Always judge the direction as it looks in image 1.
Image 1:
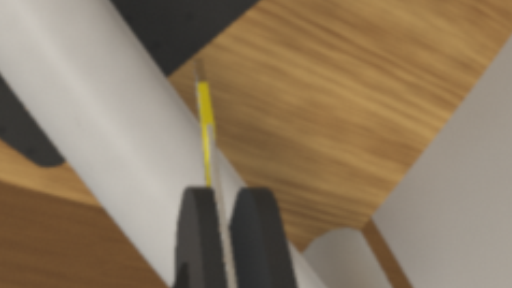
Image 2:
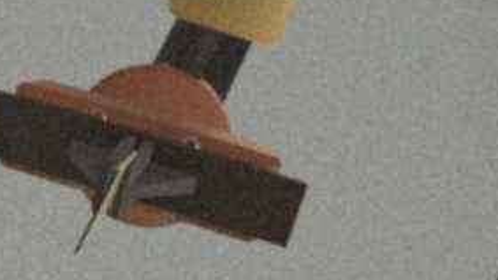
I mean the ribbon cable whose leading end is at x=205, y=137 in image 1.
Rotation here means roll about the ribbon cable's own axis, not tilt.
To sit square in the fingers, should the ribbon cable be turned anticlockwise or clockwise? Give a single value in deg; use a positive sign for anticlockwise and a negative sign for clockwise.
-11.5
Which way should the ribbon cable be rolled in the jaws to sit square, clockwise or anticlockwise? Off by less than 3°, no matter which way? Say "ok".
clockwise
